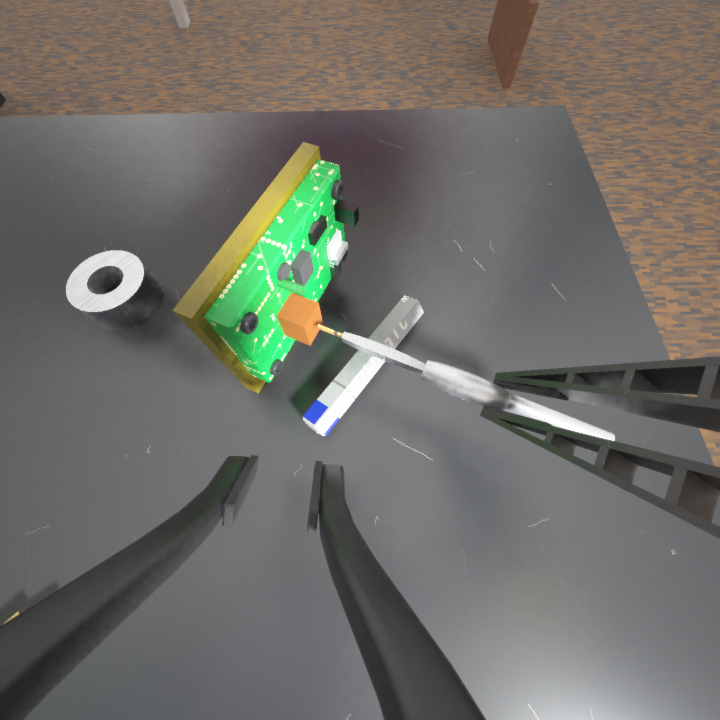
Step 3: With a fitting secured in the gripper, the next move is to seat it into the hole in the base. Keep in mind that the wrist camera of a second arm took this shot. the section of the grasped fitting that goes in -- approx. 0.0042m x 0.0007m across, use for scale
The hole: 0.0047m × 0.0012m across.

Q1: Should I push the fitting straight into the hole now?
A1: Not yet. Turn the fitting 9° clockwise, as seen from its back end. Then push it straight in.
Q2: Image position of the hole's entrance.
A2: (314, 325)
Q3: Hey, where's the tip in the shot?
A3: (318, 326)
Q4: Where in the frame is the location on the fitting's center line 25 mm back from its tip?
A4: (381, 352)
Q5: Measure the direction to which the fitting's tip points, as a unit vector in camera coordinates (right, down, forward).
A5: [-0.91, -0.37, 0.17]
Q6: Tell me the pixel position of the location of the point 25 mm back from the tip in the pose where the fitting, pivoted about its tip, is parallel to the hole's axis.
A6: (382, 351)
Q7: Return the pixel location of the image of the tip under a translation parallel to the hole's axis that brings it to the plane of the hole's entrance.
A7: (314, 325)
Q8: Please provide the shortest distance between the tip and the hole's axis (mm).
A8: 0.2
